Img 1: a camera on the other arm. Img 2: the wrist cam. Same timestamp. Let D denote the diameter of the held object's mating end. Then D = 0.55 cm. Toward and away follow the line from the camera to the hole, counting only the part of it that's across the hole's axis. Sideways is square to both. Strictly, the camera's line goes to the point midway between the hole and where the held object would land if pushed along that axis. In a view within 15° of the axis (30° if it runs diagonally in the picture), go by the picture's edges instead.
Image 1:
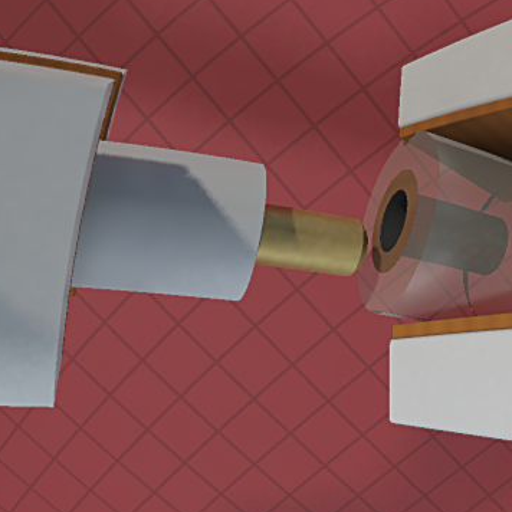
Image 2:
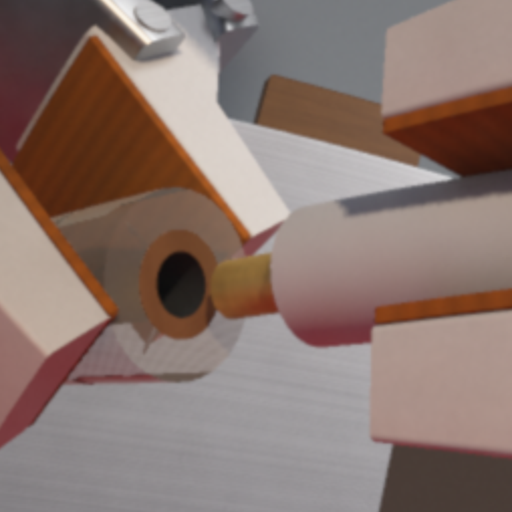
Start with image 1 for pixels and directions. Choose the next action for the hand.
Swing the held object's rear end 2° up in the image and 3° away from the camera, pivoting on its leading end. Move the held object 3 mm up in the image and 1 mm towards the camera. Then guide it straight in.

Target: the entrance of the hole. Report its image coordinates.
[393, 220]

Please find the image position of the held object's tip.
[359, 249]

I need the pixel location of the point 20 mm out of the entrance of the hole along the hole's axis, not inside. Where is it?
[183, 176]

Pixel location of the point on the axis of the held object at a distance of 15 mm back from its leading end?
[203, 226]

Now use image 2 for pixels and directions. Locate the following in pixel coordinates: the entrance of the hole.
[181, 284]

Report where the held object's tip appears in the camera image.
[224, 290]

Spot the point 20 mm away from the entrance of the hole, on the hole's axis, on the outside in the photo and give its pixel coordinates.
[352, 266]

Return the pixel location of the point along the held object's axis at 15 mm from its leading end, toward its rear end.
[355, 270]

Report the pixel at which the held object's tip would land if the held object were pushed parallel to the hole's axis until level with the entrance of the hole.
[208, 292]

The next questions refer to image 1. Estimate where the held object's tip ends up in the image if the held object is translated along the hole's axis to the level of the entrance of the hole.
[381, 253]

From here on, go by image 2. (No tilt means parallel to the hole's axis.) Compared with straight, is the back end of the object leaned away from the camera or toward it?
Away from the camera

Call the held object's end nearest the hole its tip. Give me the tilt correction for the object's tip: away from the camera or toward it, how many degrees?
Away from the camera, 2°

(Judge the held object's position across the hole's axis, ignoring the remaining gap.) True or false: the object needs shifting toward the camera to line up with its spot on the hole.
True

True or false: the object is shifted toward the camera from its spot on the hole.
False
